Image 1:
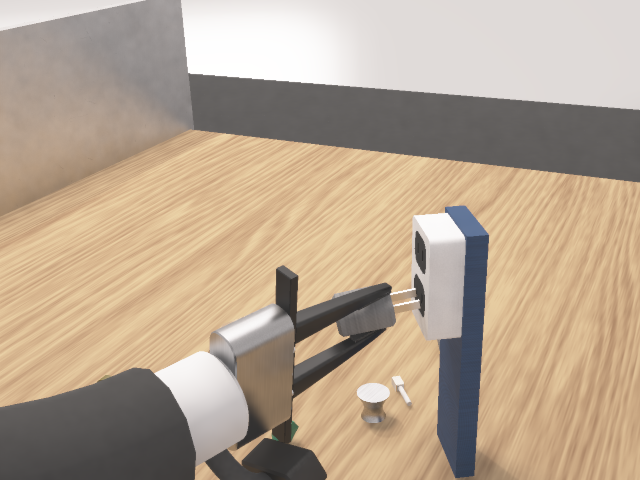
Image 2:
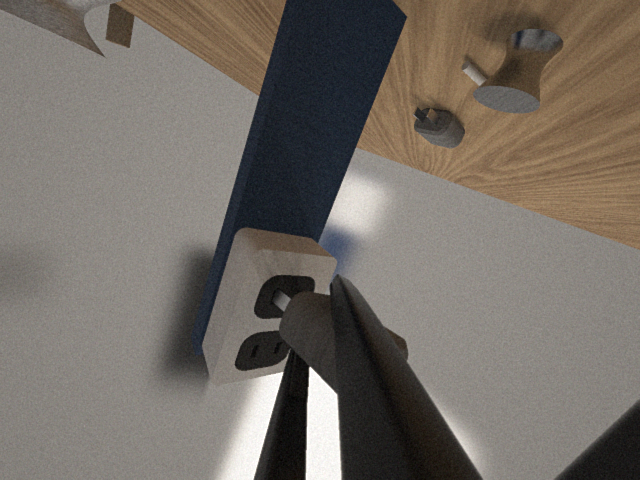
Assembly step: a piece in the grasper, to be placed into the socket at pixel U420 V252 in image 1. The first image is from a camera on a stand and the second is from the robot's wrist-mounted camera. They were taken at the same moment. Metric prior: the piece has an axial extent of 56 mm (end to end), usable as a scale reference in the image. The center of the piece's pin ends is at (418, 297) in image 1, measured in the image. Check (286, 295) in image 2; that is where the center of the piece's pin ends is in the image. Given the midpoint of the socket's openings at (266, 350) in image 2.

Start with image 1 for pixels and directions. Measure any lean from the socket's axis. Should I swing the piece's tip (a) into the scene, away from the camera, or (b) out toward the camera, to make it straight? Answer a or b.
a
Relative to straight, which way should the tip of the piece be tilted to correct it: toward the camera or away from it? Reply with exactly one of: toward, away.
away
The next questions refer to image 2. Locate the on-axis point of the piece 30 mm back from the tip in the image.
(327, 328)
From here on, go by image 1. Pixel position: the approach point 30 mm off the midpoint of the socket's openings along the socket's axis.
(374, 256)
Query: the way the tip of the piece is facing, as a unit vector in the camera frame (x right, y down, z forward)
[0.98, -0.21, -0.03]
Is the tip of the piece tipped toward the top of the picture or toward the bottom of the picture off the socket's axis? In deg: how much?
Up, 7°
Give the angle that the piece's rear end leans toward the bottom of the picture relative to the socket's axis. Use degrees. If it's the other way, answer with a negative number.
7
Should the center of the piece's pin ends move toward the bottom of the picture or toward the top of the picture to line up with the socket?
Up
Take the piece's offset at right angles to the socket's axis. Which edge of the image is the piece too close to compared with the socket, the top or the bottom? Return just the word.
bottom
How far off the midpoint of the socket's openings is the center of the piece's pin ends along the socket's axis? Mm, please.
1 mm
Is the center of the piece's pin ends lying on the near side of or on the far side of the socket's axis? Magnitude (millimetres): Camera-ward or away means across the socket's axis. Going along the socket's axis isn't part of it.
Far side, 14 mm
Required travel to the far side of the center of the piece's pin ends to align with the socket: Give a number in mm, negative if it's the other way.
-14
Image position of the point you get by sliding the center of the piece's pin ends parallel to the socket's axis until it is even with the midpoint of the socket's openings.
(419, 297)
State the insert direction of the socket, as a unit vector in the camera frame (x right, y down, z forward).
[0.99, -0.08, 0.10]
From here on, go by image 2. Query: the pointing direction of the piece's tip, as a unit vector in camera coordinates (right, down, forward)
[-0.62, -0.27, 0.74]
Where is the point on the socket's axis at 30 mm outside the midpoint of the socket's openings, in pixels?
(292, 402)
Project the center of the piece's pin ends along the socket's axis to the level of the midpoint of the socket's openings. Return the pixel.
(285, 294)
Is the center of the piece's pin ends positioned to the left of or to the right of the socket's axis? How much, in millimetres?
Right, 21 mm
